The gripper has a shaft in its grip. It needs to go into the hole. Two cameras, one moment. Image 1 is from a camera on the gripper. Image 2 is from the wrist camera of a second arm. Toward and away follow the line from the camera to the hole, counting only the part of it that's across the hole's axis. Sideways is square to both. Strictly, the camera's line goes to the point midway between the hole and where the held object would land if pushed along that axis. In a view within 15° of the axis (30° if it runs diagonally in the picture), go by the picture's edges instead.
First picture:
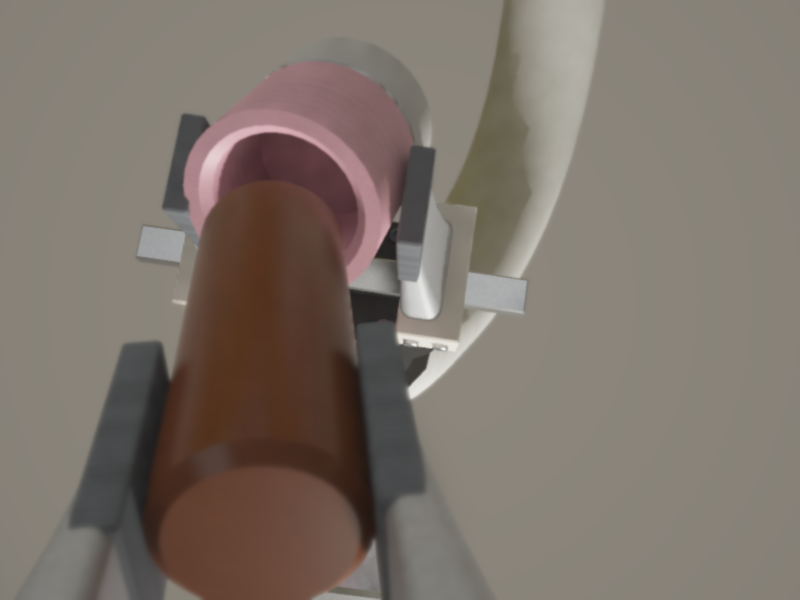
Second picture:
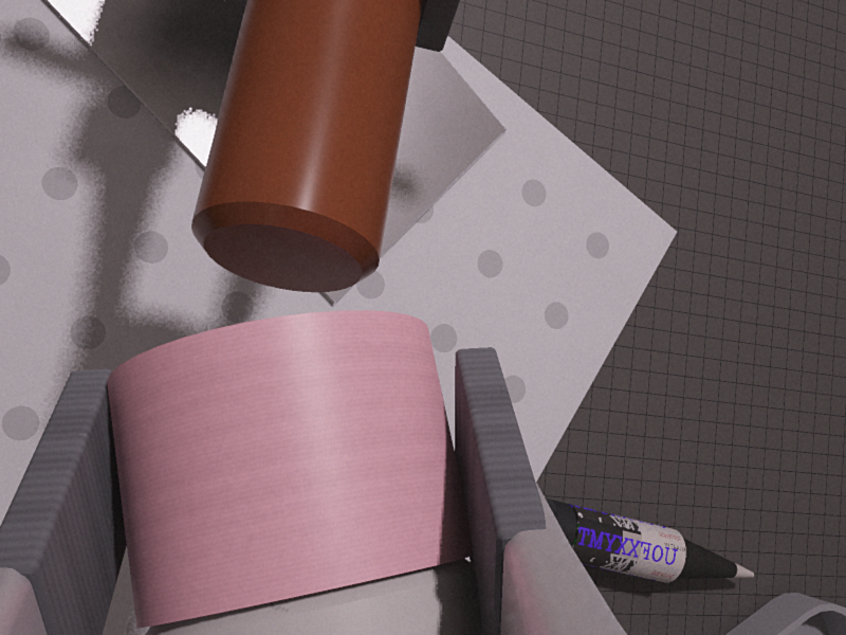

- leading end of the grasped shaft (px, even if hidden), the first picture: [272, 241]
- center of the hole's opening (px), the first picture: [280, 209]
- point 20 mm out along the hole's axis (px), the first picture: [240, 260]
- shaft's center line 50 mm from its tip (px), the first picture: [266, 412]
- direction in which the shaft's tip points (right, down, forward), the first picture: [-0.11, -0.50, 0.86]
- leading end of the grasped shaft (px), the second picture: [283, 260]
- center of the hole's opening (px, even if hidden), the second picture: [273, 361]
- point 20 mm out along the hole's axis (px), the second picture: [249, 215]
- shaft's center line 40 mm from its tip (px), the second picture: [334, 14]
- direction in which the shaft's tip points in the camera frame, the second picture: [-0.13, 0.93, -0.35]
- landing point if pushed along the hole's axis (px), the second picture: [300, 358]
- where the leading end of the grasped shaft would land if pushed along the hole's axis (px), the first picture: [297, 208]

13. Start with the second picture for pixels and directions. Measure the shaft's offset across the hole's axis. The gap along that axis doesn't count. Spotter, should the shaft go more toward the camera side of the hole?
Yes

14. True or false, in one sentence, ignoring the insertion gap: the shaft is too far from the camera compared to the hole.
True, it is too far from the camera.

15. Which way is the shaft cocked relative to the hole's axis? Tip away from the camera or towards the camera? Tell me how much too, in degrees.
towards, 4°

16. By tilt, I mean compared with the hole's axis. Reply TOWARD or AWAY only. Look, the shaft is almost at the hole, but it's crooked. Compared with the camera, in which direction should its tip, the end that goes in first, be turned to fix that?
AWAY

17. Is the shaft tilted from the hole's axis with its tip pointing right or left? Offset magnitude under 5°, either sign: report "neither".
left

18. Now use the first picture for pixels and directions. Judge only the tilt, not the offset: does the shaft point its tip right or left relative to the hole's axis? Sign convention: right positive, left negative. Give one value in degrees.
-14

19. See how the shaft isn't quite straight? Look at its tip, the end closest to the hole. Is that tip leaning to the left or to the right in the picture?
Left
